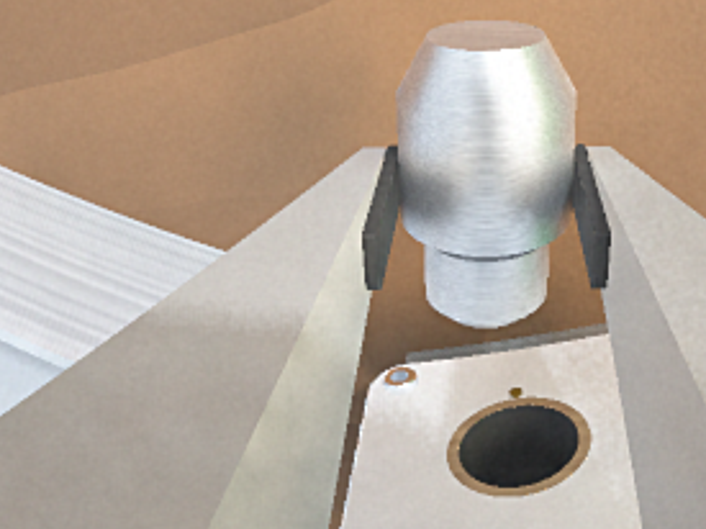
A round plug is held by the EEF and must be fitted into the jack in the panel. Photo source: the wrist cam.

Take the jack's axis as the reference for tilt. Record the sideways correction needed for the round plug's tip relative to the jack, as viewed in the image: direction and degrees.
Right, 10°
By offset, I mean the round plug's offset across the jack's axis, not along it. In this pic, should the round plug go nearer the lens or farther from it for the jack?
Nearer
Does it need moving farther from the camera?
No.
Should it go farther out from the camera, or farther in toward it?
Farther in toward the camera, 9 mm.
